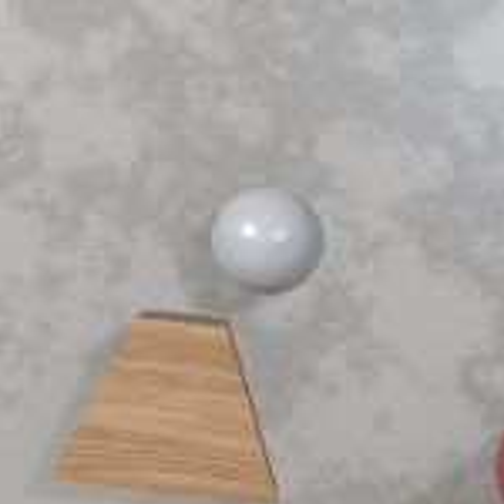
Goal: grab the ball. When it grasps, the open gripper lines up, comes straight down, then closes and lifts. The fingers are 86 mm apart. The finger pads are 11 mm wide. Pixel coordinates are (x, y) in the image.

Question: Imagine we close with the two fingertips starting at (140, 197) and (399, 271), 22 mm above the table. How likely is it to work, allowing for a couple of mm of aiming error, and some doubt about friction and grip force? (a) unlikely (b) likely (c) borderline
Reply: b
